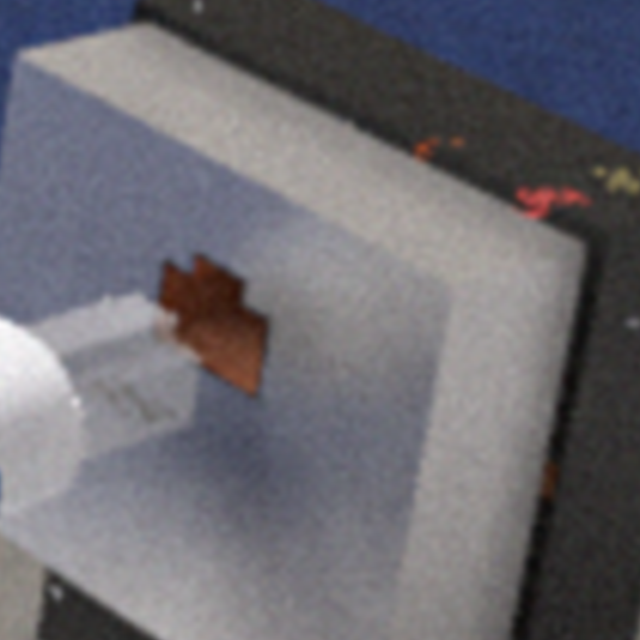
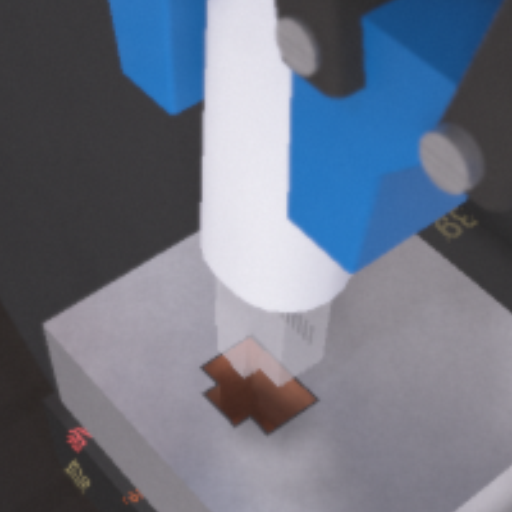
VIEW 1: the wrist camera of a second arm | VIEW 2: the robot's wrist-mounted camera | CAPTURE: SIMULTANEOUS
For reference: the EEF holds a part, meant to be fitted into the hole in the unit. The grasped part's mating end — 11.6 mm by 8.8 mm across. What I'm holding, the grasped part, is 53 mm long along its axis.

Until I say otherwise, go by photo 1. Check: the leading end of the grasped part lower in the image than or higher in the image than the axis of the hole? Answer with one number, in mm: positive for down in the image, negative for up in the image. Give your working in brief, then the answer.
Tip at [152, 360], hole at [210, 328]
Gap along the axis ≈ 6.9 mm
Pushed straight in, it lands at [208, 343]
Its miss has a component of 13.5 px down in the image
Scale that way ≈ 11.59 px/mm
Offset = 13.5 / 11.59 = 1.2 mm
=> 1.2
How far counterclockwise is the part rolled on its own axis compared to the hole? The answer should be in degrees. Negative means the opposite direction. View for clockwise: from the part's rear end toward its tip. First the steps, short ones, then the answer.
Across its tip, its midline runs from [146, 405] to [157, 315]
Matched to the hole, that would run from [146, 405] to [157, 315]
So it's rolled about 0°
=> 0
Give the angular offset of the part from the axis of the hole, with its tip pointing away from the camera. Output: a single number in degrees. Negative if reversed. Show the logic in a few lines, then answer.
If it were straight, the part would be seen about 47° from end-on
It's seen about 51° from end-on
Its rear end leans 51 - 47 = 4° away from the camera, so its tip points towards the camera
=> -4
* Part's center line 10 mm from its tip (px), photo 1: [64, 389]
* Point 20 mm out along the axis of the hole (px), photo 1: [44, 378]
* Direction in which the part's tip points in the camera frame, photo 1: [0.81, -0.16, 0.56]
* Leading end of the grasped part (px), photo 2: [268, 342]
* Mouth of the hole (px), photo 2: [259, 383]
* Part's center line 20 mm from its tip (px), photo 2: [279, 223]
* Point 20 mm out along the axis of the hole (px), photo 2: [256, 274]
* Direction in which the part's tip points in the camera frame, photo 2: [-0.07, 0.65, 0.76]
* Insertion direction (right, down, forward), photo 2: [0.00, 0.65, 0.76]
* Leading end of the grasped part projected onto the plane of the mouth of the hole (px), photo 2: [268, 377]
